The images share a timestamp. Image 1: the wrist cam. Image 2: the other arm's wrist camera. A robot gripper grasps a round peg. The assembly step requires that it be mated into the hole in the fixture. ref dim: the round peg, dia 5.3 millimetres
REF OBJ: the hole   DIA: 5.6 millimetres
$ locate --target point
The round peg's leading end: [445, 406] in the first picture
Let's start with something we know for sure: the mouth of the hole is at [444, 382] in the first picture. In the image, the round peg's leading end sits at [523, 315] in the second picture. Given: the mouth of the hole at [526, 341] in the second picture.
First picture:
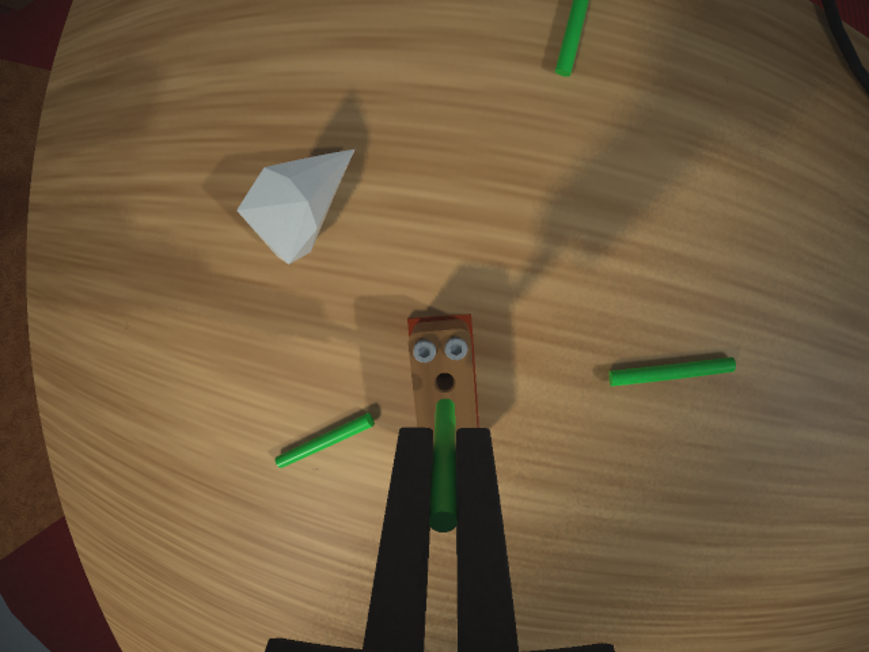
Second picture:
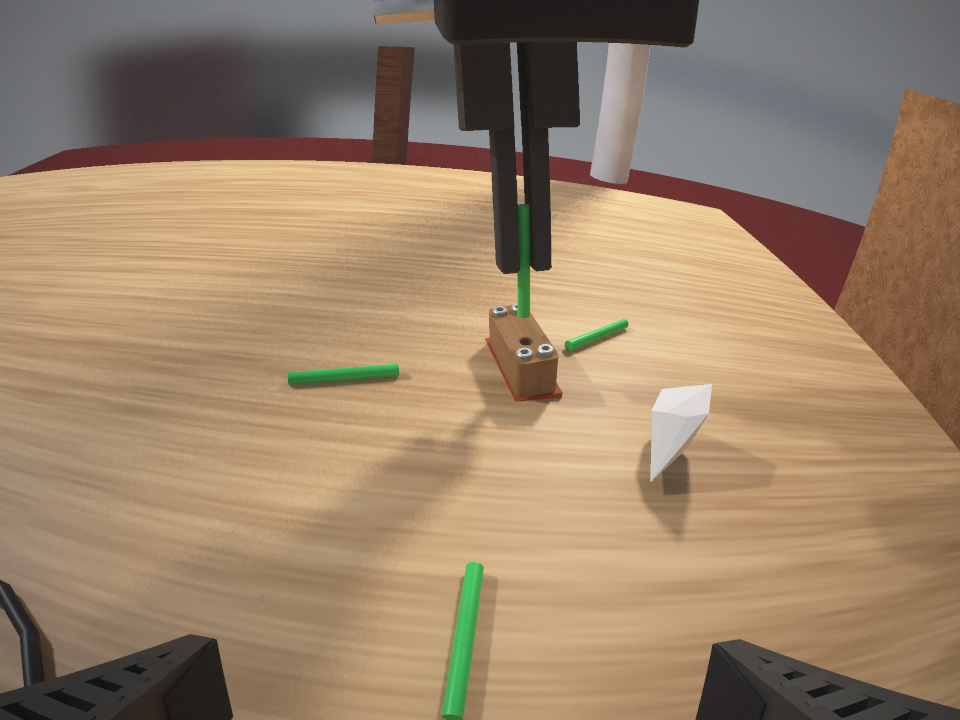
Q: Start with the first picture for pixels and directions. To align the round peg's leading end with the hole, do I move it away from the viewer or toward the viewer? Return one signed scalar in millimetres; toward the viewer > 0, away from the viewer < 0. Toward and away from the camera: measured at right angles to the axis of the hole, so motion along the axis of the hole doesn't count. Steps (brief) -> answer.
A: The first picture: tip at [445, 406], hole at [444, 382]
The second picture: tip at [523, 315], hole at [526, 341]
Let g be the gap along the axis, d the offset away from the first picture's camera, and s the offset to the right in the first picture
s ≈ 0.3 mm
In the first picture it looks 6.9 mm out along the axis: 0.3 g + 0.95 d = 6.9
In the second picture it looks 10.7 mm out along the axis: 0.83 g + 0.54 d - 0.13 s = 10.7
Solving: g = 10.3 mm, d = 4.0 mm
Answer: +4.0

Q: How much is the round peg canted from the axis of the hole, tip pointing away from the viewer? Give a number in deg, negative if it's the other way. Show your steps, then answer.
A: Tip at [445, 406]
30 mm back along its center line: [444, 469]
If it were straight, that would be at [444, 457]
The difference has a component of 12.2 px away from the viewer
At about 4.08 px/mm, that's 12.2 / 4.08 = 3.0 mm
Its rear end leans asin(3.0 / 30) = 6° that way, so its tip points toward the viewer
Answer: -6
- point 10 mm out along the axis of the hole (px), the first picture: [444, 393]
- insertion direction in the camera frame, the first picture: [0.03, -0.20, 0.98]
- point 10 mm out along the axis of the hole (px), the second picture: [526, 320]
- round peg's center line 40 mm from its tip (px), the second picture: [523, 223]
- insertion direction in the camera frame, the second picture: [0.03, 0.81, 0.59]
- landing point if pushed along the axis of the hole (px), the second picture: [523, 336]
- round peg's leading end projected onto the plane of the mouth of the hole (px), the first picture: [445, 394]

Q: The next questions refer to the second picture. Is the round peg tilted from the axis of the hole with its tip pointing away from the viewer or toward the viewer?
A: toward

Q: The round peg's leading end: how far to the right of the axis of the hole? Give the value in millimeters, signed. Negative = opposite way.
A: -1.2
